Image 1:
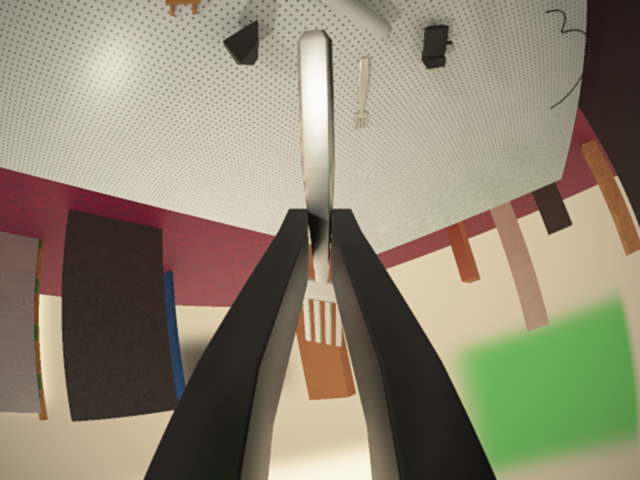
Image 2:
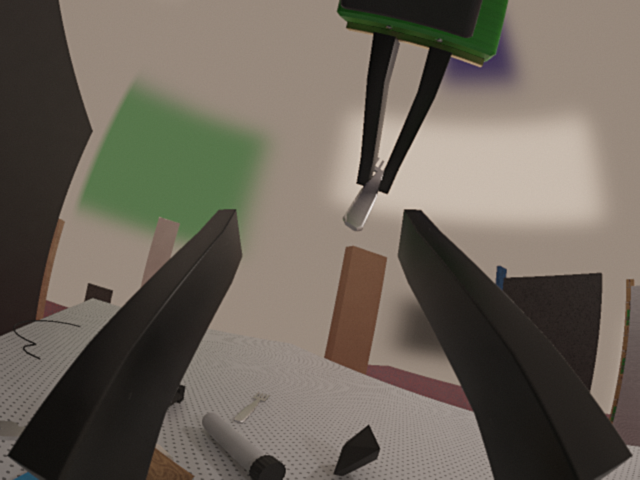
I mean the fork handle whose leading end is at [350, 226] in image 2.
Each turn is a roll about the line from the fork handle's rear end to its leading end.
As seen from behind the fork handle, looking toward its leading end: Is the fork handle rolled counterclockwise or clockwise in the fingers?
Counterclockwise
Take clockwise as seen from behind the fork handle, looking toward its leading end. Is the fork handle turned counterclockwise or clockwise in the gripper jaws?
Counterclockwise
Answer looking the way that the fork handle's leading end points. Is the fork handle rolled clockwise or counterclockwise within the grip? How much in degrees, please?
Counterclockwise, 17°
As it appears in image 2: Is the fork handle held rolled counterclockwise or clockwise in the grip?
Clockwise
